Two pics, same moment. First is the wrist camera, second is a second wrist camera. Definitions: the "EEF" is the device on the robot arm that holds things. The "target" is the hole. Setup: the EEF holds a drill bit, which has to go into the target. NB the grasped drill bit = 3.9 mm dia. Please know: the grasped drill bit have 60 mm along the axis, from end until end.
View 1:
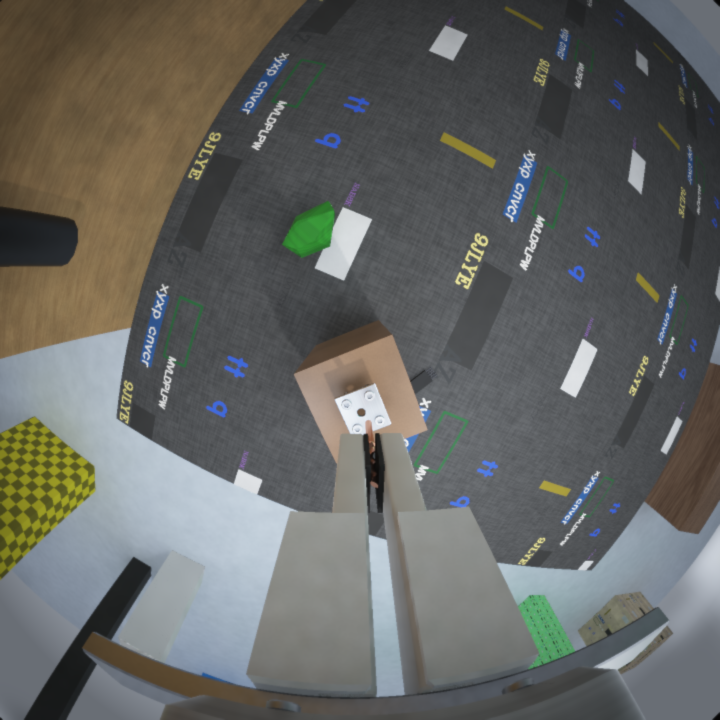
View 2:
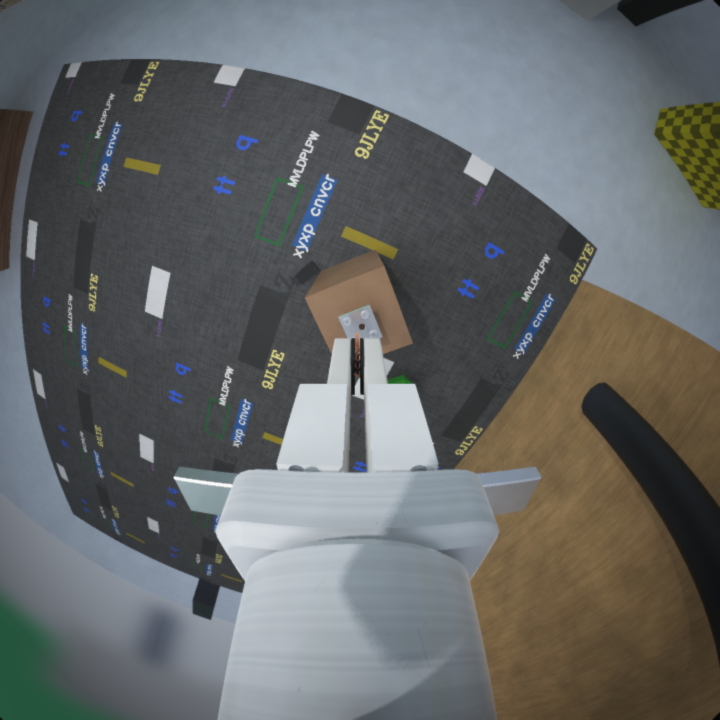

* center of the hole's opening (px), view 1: (361,412)
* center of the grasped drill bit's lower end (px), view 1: (368,422)
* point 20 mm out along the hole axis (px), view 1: (361,426)
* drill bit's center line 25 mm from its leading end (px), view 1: (370,443)
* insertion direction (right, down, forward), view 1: [-0.01, -0.20, 0.98]
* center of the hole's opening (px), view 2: (362,327)
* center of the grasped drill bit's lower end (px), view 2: (357,334)
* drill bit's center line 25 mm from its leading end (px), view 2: (357,348)
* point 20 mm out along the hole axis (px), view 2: (362,337)
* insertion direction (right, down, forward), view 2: [0.00, -0.44, 0.90]
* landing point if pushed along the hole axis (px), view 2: (357,326)
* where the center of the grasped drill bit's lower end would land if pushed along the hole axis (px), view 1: (367,412)
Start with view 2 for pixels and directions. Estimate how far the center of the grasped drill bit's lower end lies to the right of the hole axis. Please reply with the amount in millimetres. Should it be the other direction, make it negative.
-3.6
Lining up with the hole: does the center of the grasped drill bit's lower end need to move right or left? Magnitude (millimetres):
3.6 mm right
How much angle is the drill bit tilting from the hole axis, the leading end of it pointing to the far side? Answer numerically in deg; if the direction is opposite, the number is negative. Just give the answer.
0
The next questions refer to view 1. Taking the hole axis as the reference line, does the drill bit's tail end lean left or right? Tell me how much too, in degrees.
0°
